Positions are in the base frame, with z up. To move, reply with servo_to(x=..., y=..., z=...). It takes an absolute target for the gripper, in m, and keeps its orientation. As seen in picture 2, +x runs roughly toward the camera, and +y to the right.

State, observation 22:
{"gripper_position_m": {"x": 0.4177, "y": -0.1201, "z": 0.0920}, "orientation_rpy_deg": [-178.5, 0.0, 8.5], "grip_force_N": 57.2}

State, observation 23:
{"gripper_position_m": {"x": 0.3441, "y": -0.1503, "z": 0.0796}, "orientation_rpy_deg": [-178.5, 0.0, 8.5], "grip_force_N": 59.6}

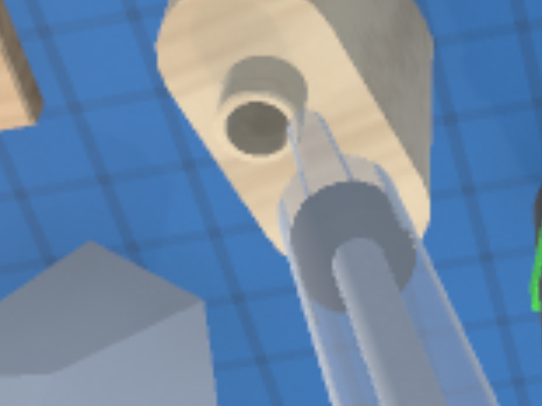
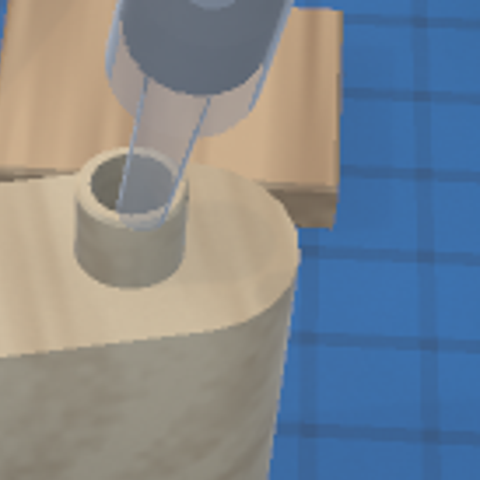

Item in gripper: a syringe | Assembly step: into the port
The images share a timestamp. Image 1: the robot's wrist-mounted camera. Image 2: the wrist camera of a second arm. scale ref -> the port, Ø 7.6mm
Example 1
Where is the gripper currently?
{"x": 0.3441, "y": -0.1503, "z": 0.0796}
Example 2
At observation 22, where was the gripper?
{"x": 0.4177, "y": -0.1201, "z": 0.0920}
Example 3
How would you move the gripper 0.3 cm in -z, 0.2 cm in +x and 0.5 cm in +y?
servo_to(x=0.3461, y=-0.1453, z=0.0766)
